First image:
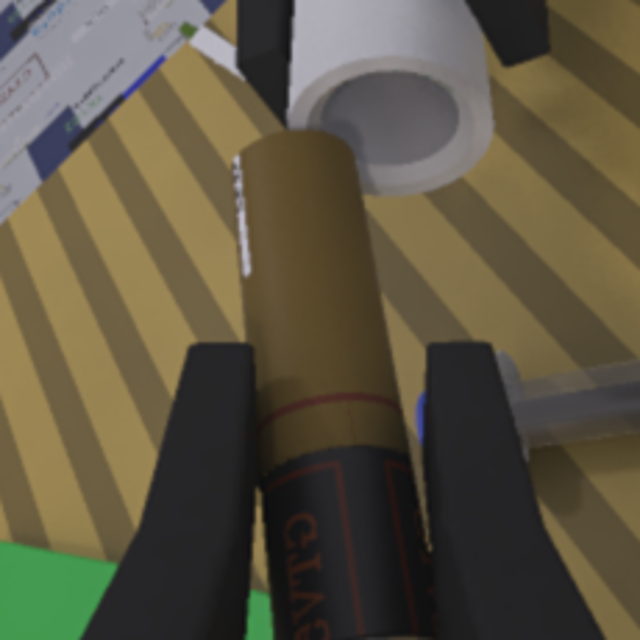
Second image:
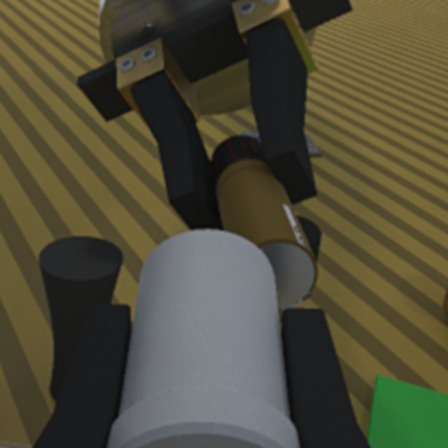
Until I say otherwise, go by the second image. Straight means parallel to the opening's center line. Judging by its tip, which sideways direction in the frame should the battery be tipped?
Left

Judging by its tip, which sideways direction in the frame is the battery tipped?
Right

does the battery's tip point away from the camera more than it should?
no

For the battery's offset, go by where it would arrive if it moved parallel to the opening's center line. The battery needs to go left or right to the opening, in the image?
Left
